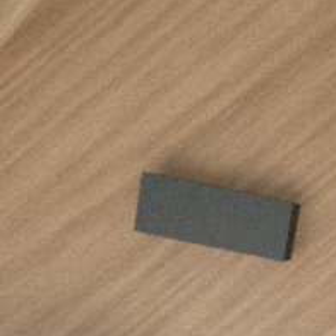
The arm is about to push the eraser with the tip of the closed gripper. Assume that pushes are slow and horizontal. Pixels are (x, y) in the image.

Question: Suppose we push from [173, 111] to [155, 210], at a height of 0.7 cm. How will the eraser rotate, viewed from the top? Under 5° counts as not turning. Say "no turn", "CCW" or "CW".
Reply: CCW
